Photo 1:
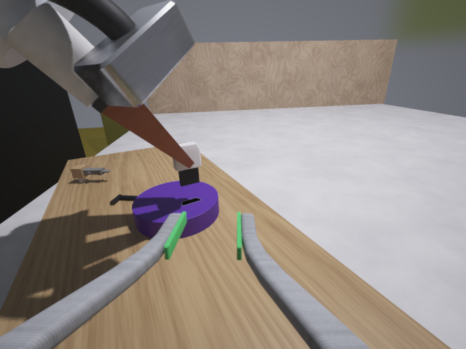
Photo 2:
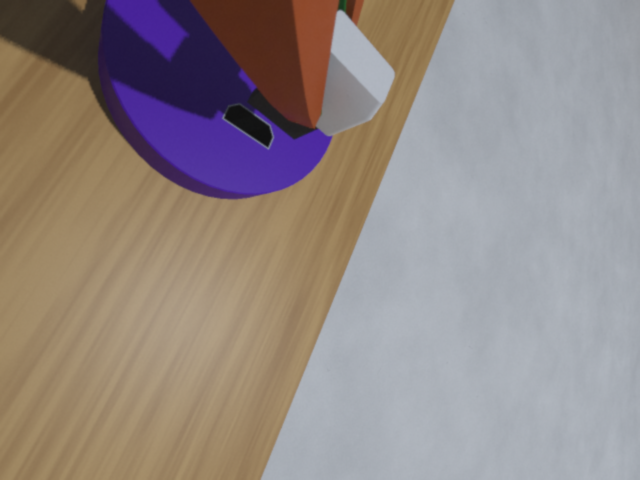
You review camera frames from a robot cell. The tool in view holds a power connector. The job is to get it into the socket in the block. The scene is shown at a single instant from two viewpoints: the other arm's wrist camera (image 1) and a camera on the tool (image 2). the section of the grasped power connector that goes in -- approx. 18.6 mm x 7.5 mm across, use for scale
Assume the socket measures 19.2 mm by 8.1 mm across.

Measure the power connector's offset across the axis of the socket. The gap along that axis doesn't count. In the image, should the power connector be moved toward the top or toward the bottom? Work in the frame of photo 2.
Top
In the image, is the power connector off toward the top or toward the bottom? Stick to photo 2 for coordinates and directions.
Bottom
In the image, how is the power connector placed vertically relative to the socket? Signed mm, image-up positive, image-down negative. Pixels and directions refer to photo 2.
-2.4 mm
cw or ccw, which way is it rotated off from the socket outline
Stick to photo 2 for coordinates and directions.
cw
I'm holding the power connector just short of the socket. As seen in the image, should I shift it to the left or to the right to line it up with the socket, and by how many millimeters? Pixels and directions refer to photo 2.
To the right, 1.5 mm
